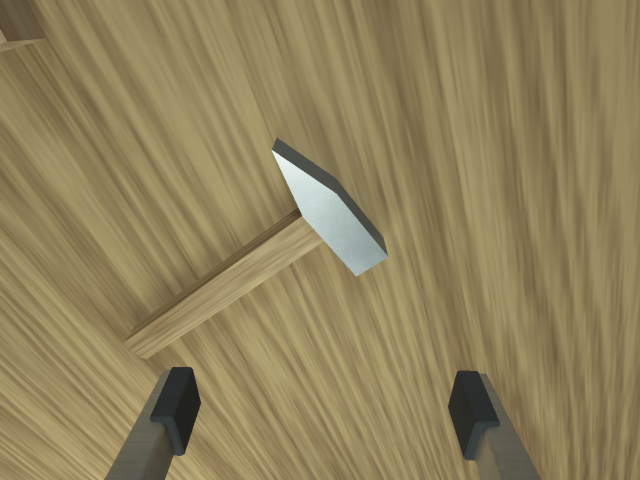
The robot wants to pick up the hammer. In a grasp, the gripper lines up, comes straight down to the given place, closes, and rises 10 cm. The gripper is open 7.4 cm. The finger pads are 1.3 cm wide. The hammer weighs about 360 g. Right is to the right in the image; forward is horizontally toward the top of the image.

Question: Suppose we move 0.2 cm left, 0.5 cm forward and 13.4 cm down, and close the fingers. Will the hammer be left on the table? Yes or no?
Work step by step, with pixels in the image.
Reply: Open fingertips: (259, 190) and (385, 190)
Their height above the table: 1.1 cm
Way in: clear.
The fingers overlap it by 1.3 cm from their tips.
Width at the pads: 3.4 cm
Once gripped, the pads press on it about 10° from head-on.
Weight: about 360 g
Center of mass: (320, 224), 2.2 cm horizontally from the middle of where it's gripped
The pads can hold that.
Answer: No
